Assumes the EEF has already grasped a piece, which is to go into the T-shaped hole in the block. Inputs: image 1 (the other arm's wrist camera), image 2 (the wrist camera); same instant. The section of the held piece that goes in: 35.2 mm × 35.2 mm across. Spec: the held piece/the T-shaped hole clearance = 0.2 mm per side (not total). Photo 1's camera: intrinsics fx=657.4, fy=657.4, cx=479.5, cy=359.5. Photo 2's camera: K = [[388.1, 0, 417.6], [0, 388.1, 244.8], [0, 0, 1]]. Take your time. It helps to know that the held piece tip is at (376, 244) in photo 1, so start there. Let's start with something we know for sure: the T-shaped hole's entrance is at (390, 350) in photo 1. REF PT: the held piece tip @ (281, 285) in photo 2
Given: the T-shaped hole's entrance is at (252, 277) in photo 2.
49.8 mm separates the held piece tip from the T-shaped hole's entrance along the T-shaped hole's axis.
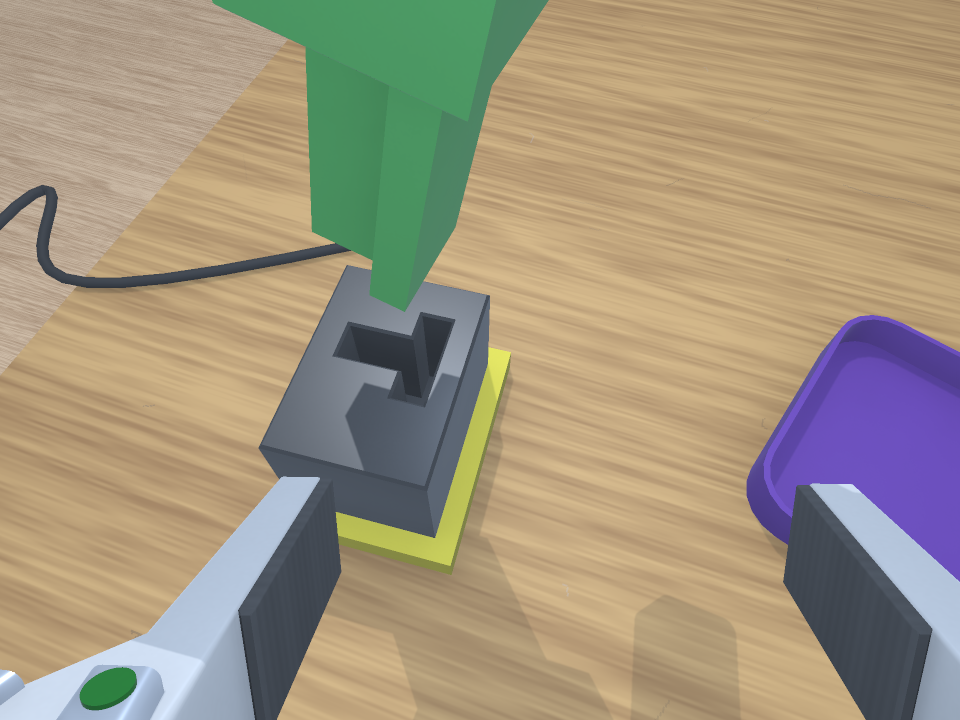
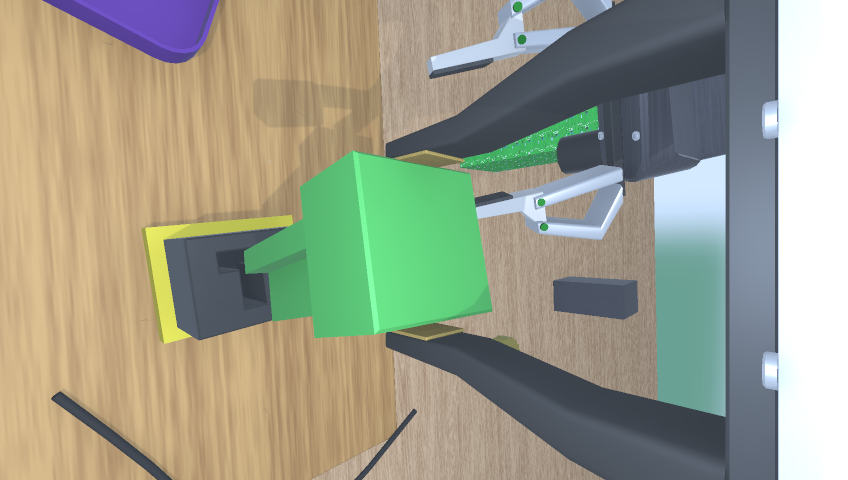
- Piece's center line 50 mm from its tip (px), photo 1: (390, 109)
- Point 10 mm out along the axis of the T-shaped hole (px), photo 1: (386, 334)
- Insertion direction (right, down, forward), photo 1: [-0.01, 0.53, 0.85]
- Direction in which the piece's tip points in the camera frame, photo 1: [-0.20, 0.47, 0.86]
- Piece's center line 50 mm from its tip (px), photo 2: (330, 270)
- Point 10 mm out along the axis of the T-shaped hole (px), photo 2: (259, 278)
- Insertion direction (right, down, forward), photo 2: [-0.69, 0.00, 0.72]
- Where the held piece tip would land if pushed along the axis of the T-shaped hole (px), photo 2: (244, 279)
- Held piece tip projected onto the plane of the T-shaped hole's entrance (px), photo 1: (394, 339)

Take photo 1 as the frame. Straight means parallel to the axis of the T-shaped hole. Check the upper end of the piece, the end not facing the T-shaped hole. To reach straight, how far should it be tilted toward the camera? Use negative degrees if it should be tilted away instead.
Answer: -6°

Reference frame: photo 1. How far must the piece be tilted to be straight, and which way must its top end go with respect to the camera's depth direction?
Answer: 6 degrees, top end away from the camera

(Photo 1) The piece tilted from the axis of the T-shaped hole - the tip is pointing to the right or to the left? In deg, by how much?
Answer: Left, 10°

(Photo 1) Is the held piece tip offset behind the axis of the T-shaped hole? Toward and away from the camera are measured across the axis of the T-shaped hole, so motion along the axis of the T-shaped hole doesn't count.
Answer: Yes

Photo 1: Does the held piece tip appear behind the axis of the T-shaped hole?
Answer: Yes

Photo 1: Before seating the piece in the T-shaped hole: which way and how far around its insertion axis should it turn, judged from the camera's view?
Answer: counterclockwise 8°

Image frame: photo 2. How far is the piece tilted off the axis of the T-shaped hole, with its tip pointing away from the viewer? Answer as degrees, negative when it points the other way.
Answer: 4

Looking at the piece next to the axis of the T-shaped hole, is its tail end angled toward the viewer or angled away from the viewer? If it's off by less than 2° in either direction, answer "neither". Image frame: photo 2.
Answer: Toward

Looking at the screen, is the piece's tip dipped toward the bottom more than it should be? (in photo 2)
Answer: Yes

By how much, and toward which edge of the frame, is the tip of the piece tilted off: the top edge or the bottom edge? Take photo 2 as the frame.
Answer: 11° toward the bottom edge
